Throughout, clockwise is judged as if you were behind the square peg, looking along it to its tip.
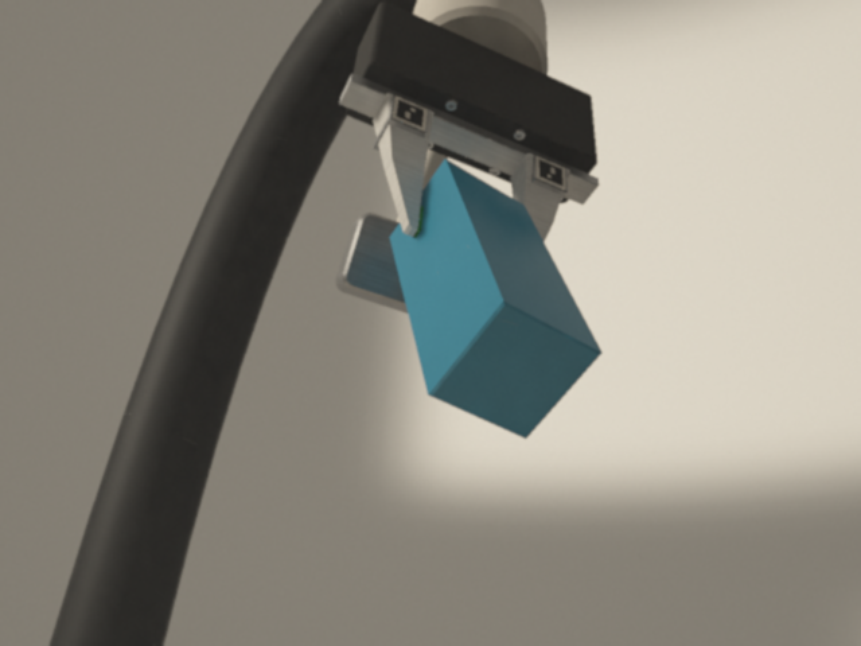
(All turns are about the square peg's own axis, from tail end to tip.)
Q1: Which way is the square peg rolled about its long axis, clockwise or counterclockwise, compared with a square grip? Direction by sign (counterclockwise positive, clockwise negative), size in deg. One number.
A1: 9.4
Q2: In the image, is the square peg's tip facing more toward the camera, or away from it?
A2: Toward
